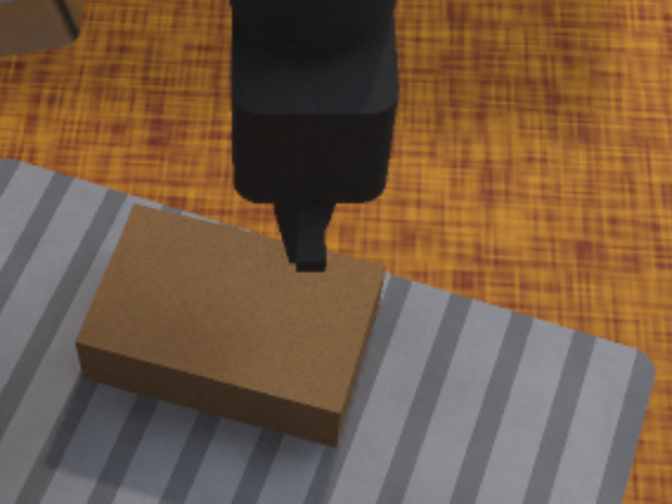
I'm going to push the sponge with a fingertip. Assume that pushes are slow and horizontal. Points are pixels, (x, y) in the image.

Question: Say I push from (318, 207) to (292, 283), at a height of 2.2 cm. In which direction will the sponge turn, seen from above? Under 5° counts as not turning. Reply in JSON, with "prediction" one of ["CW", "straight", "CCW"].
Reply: {"prediction": "CW"}
